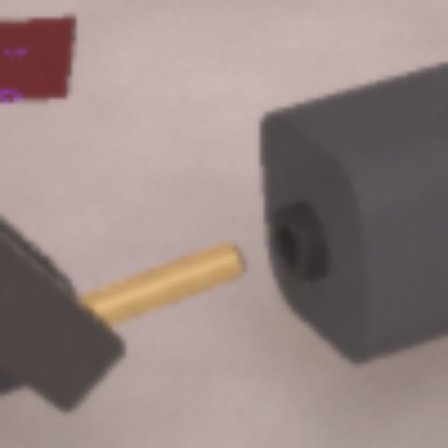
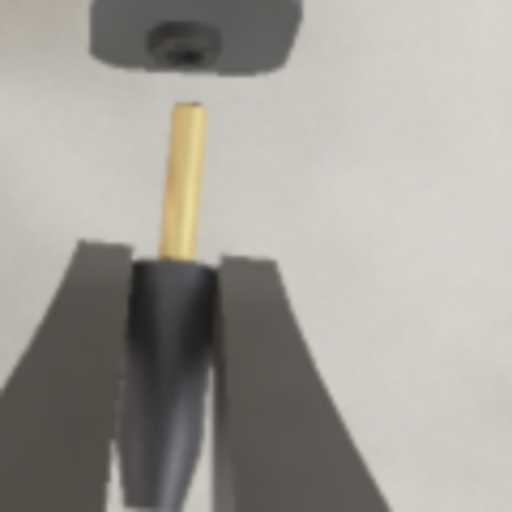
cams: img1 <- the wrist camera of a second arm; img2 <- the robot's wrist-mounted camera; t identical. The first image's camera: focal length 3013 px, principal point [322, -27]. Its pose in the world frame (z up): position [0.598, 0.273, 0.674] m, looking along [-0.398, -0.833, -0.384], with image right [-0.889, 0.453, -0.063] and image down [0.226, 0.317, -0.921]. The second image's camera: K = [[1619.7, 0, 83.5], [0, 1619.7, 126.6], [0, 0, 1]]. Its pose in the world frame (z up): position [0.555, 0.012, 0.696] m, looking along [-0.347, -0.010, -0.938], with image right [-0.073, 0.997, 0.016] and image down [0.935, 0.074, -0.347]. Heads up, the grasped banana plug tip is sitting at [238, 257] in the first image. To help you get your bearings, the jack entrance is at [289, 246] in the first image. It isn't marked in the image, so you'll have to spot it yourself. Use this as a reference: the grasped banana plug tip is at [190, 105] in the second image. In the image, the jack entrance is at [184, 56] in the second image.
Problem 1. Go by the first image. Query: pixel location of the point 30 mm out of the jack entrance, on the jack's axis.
[20, 327]

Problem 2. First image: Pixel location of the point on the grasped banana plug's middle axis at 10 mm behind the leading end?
[149, 290]

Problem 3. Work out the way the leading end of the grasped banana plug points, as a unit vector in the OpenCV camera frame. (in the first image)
[0.89, -0.31, 0.33]

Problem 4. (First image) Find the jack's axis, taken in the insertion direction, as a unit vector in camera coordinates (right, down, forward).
[0.88, -0.23, 0.41]

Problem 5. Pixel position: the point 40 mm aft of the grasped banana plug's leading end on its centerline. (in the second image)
[155, 475]

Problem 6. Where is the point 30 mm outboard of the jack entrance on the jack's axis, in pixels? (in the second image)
[173, 318]

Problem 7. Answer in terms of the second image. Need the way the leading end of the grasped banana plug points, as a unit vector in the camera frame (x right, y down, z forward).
[0.11, -0.96, 0.25]

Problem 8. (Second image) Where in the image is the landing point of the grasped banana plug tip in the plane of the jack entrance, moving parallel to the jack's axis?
[192, 53]

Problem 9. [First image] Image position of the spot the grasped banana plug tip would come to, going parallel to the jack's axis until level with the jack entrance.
[292, 241]

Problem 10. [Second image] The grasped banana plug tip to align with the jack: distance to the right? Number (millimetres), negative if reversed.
-0.9

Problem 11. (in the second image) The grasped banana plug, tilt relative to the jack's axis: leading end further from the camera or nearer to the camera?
nearer

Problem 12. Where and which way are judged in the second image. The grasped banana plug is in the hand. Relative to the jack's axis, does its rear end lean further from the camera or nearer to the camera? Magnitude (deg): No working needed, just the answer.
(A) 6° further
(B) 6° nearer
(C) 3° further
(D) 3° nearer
A

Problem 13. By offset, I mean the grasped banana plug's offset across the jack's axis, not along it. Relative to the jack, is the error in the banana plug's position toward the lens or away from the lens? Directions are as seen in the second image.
Toward the lens

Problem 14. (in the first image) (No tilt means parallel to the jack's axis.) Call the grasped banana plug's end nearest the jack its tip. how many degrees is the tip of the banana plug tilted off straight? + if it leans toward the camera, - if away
+5°

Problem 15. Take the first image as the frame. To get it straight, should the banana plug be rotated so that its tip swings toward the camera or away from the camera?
Away from the camera
